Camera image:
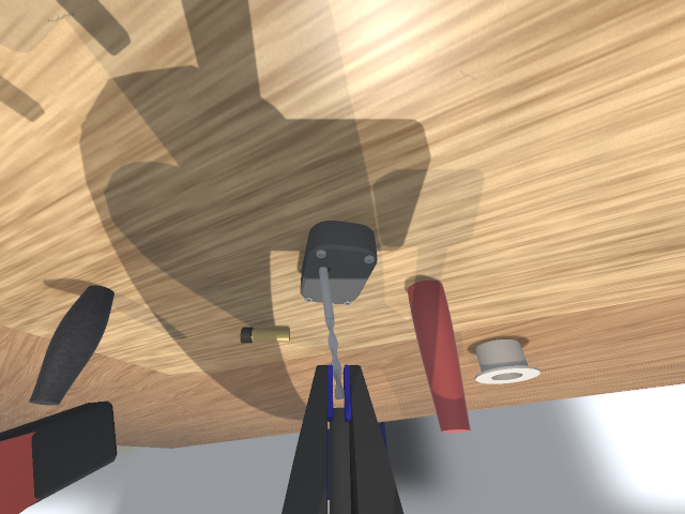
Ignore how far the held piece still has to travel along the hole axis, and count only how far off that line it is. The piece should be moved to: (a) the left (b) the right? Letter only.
b
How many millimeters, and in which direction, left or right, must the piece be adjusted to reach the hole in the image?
1.7 mm, right
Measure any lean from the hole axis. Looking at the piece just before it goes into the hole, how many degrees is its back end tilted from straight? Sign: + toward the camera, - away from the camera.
-3°
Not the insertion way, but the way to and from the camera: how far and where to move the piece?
3.6 mm farther from the camera
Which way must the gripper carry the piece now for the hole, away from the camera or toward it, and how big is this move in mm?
Away from the camera, 3.6 mm.
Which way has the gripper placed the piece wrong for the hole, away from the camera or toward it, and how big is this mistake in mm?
Toward the camera, 3.6 mm.
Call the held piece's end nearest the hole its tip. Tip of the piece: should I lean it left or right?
Right.
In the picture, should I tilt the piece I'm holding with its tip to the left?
No
